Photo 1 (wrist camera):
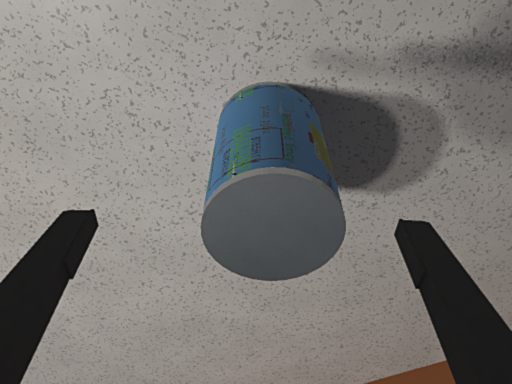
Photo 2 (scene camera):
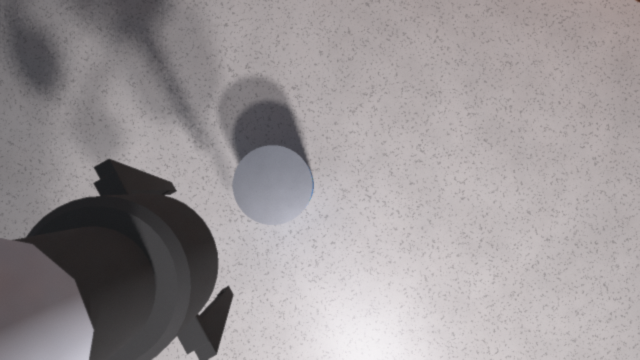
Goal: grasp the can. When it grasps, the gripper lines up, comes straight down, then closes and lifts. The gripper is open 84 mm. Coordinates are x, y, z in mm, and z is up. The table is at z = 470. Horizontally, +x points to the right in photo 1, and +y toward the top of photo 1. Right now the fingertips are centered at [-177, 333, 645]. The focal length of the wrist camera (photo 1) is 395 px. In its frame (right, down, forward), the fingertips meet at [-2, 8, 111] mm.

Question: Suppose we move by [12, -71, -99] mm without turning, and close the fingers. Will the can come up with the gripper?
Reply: Yes
